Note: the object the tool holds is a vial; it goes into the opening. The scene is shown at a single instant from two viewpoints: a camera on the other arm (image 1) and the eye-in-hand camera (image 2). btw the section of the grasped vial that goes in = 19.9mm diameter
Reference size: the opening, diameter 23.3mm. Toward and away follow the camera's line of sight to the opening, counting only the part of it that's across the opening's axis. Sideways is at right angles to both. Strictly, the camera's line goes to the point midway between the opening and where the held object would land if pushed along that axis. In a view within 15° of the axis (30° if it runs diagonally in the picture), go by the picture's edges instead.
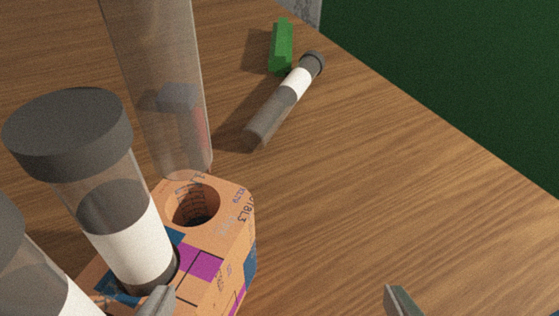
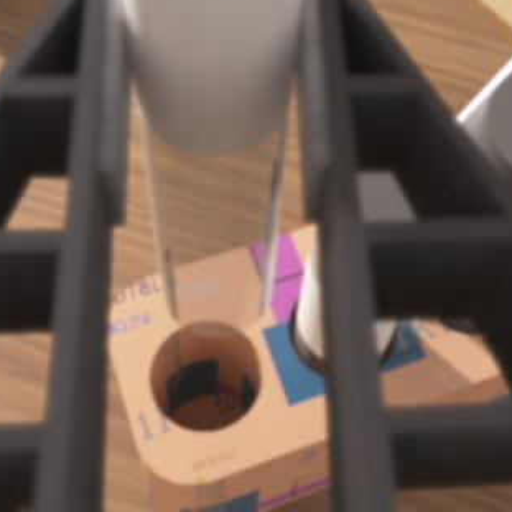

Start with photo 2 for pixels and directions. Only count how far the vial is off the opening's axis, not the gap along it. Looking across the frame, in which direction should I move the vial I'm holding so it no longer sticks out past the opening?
To the left.
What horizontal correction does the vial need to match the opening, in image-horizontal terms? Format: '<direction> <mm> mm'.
left 2.5 mm
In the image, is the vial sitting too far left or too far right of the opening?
Right
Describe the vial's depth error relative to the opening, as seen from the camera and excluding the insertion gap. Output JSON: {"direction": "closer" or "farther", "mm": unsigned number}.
{"direction": "farther", "mm": 6.0}
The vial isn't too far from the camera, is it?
Yes, it is.
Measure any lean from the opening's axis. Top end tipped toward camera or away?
away
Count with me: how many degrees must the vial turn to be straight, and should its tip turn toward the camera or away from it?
2 degrees, away from the camera.
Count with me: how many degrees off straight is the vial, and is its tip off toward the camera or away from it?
2 degrees, toward the camera.
